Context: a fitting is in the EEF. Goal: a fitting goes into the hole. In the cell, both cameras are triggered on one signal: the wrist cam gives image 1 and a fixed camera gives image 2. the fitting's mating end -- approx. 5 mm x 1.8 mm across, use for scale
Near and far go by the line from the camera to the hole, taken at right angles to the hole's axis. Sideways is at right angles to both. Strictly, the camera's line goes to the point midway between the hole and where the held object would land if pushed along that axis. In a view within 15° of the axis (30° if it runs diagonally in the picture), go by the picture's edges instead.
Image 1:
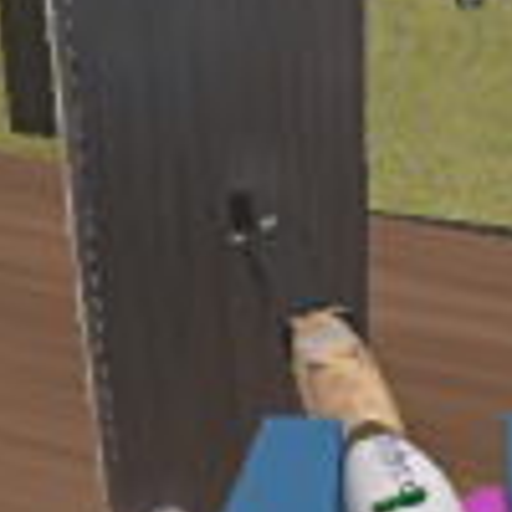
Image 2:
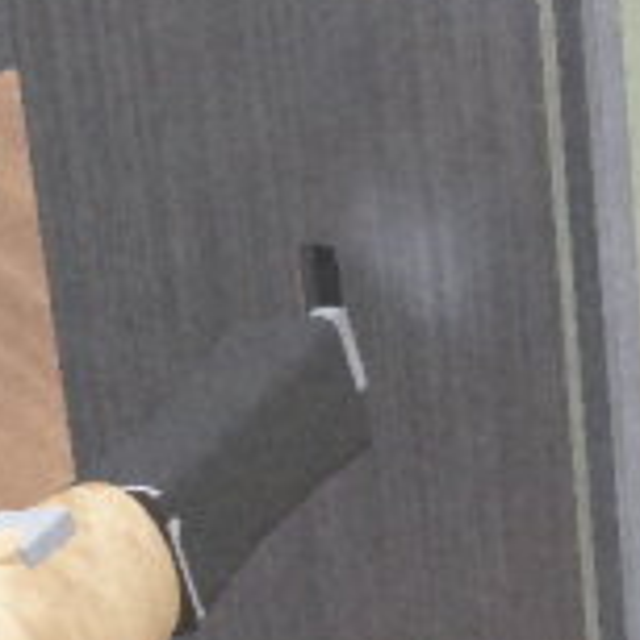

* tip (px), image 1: (272, 236)
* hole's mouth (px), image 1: (241, 214)
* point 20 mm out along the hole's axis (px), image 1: (274, 304)
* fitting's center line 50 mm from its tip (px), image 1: (380, 475)
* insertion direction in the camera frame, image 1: [-0.26, -0.47, 0.84]
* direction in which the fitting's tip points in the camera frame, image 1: [-0.26, -0.41, 0.88]
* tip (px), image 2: (342, 345)
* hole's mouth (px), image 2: (320, 288)
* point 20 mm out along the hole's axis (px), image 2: (165, 461)
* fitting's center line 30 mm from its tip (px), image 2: (100, 585)
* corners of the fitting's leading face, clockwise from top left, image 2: (316, 307), (343, 304), (368, 383), (340, 385)
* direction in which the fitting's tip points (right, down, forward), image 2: [0.26, -0.45, 0.85]
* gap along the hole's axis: 4 mm
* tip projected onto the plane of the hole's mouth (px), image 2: (367, 316)
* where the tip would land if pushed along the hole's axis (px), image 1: (266, 221)
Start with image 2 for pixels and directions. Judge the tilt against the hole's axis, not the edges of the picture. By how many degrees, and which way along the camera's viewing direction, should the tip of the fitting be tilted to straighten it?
3° toward the camera
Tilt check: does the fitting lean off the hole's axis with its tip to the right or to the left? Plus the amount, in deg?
right, 2 degrees
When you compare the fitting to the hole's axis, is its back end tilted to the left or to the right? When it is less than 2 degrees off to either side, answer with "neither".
left
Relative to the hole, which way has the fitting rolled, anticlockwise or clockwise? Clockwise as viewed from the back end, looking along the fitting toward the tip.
anticlockwise
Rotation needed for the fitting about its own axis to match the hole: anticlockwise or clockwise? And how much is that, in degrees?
clockwise, 14 degrees
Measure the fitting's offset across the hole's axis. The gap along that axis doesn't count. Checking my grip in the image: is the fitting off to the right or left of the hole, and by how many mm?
Right, 3 mm
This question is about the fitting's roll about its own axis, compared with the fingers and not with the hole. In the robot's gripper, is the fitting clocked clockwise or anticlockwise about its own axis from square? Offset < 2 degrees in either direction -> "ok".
anticlockwise
